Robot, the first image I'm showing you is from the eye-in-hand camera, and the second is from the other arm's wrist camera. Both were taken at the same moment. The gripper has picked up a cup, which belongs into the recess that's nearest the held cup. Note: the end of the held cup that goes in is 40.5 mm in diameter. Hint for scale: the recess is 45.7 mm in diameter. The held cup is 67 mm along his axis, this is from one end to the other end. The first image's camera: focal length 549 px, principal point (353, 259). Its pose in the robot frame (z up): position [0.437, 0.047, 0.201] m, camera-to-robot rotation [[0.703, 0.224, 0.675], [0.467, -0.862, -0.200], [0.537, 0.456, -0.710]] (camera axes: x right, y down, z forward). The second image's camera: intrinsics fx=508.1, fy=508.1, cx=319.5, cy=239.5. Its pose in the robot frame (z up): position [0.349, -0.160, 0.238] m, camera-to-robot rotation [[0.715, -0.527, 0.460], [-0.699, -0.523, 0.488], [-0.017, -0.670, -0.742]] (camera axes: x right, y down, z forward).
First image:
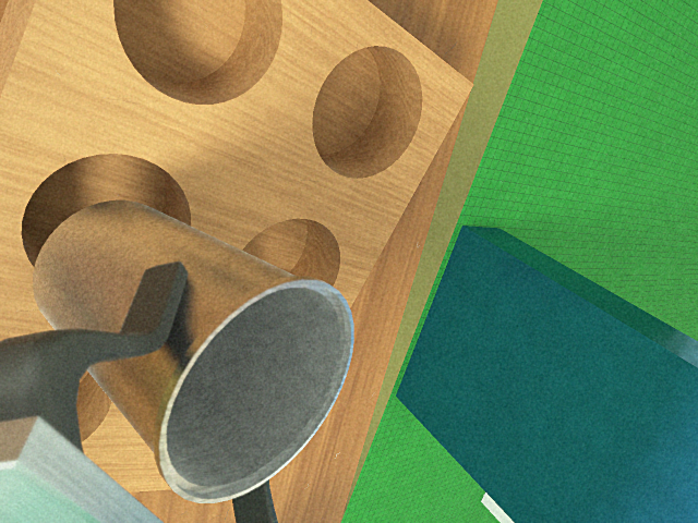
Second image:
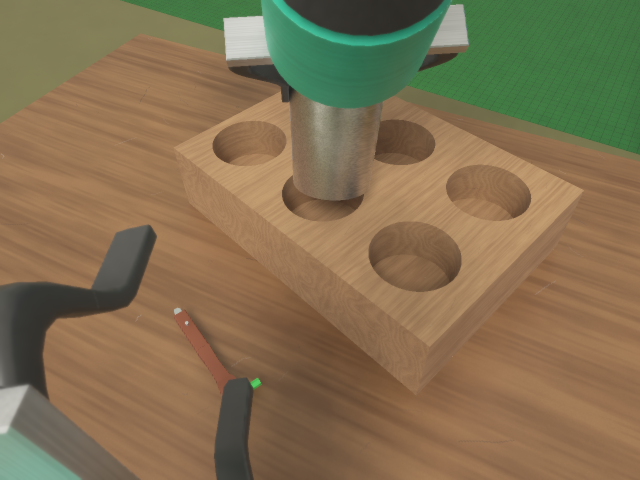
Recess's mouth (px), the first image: (113, 229)
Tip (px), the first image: (111, 270)
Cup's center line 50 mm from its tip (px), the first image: (220, 353)
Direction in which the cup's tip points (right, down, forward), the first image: [-0.74, -0.36, 0.57]
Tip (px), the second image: (331, 181)
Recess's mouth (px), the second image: (322, 192)
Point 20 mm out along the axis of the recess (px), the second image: (322, 163)
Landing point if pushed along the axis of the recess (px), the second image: (331, 198)
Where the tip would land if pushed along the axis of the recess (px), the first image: (102, 250)
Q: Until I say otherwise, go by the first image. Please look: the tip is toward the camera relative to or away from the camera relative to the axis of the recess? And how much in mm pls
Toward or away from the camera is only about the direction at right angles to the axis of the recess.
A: Away, 5.0 mm
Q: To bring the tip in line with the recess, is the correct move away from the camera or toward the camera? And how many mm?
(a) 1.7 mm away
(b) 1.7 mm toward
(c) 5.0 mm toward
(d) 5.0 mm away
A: c
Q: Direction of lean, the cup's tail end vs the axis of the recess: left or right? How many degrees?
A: Right, 15°
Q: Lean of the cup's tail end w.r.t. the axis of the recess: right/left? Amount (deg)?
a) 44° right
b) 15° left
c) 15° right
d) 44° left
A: c
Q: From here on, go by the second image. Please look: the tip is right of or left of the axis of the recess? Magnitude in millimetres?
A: Right, 4.8 mm
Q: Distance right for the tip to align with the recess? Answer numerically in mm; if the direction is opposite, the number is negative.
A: -4.8
